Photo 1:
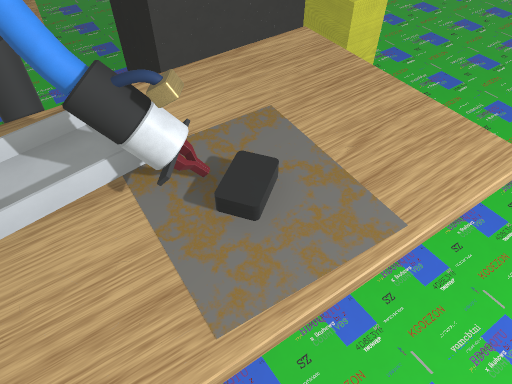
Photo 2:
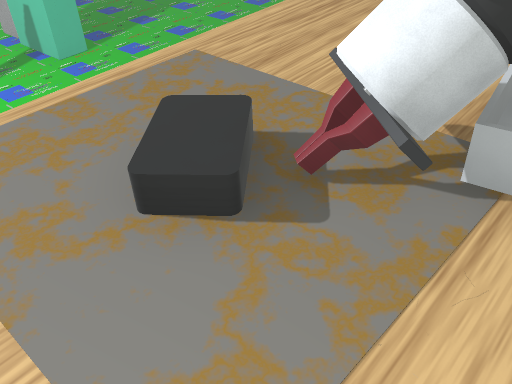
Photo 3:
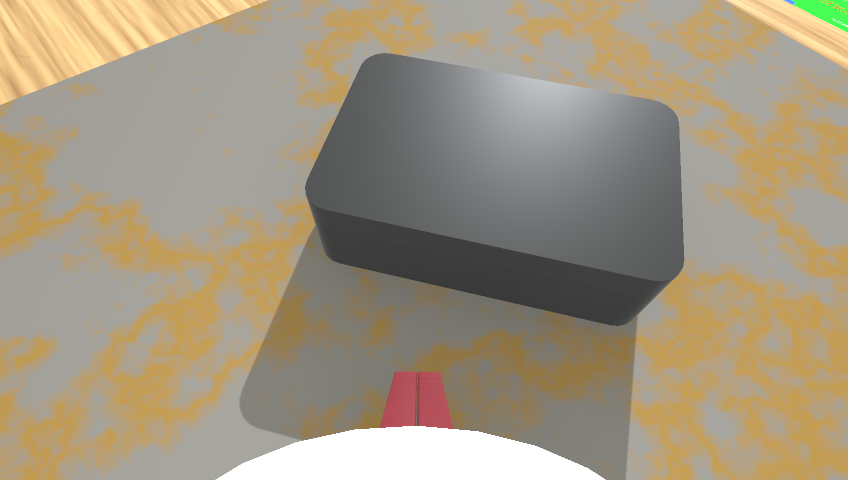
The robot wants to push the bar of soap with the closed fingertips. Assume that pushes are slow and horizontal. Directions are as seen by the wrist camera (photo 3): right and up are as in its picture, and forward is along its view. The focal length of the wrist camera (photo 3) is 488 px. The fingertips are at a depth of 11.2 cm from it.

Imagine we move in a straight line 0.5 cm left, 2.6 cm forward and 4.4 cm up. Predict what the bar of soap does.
It slides, and turns clockwise by about 20° (seen from above).

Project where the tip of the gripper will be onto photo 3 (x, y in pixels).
(400, 212)

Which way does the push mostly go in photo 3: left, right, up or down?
up

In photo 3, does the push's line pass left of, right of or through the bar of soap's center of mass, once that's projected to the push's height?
Left of it
